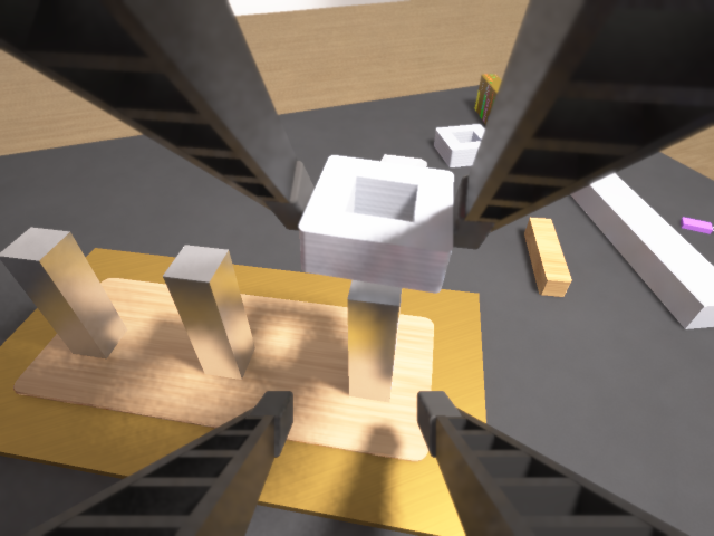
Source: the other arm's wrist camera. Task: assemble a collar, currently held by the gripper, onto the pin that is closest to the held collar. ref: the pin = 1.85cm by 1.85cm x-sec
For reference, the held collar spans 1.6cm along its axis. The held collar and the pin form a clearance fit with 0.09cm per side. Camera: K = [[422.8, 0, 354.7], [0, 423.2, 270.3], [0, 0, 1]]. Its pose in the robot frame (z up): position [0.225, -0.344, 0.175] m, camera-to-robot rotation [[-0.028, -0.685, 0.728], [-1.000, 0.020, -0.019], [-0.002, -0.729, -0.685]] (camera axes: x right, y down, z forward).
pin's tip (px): [376, 284]
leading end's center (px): [378, 238]
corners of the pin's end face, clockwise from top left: [356, 264], [404, 269], [399, 305], [347, 299]
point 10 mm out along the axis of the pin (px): [377, 263]
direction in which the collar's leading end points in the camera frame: [-0.06, 0.72, 0.69]
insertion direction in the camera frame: [0.00, 0.73, 0.68]
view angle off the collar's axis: 51 degrees
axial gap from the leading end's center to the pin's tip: 21.1 mm
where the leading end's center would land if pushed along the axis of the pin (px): [376, 283]
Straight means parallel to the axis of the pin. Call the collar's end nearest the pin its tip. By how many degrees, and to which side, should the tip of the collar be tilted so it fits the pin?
3° to the right
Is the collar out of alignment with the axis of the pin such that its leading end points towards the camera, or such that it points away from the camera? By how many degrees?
away, 1 degree
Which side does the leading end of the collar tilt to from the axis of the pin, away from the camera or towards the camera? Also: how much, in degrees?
away, 1 degree
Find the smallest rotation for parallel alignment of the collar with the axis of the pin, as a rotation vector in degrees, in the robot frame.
[-3, 1, 0]
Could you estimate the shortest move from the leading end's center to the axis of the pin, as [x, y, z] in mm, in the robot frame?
[-0.1, -0.1, 0.0]
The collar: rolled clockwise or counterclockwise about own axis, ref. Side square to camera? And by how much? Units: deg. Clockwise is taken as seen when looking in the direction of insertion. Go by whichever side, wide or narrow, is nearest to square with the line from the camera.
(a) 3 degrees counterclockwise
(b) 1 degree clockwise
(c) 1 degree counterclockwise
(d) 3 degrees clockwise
d
